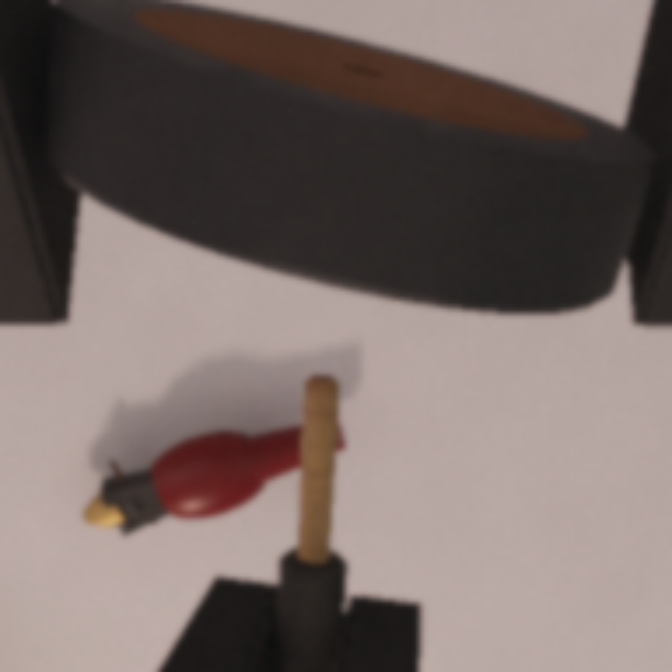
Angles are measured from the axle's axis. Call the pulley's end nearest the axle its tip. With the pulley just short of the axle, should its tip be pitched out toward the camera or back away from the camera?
Back away from the camera
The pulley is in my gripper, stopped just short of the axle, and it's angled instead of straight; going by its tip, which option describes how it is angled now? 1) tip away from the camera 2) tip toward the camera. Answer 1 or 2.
2
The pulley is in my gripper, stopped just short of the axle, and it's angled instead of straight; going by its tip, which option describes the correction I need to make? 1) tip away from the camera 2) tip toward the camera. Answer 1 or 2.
1
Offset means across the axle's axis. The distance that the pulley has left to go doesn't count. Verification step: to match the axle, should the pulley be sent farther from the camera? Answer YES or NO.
NO
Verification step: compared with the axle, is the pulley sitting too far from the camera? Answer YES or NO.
YES
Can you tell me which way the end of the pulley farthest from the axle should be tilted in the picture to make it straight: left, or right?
Left
